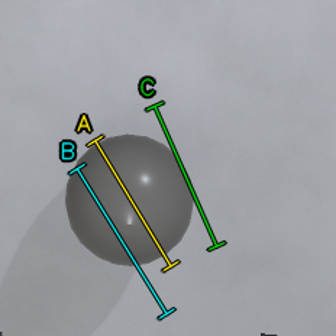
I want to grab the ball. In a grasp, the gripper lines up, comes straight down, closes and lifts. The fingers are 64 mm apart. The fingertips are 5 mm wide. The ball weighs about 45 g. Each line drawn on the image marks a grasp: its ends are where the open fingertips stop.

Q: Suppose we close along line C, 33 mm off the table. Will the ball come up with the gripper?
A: No.
